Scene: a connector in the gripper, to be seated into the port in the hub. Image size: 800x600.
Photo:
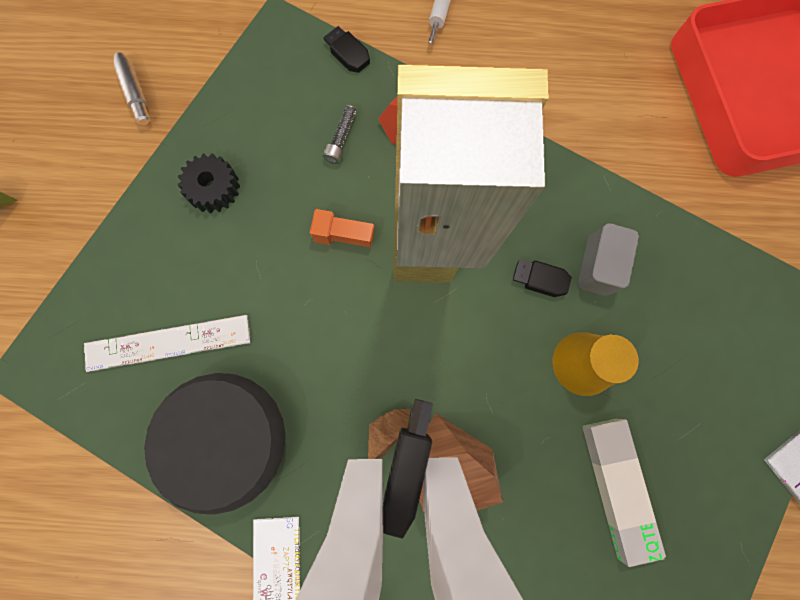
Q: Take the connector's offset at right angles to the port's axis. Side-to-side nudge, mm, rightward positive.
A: 0.6 mm
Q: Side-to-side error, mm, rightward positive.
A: -0.6 mm
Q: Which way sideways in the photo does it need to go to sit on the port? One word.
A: right
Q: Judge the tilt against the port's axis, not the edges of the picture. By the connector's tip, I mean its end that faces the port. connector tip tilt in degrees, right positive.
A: 12
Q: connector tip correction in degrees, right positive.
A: -12
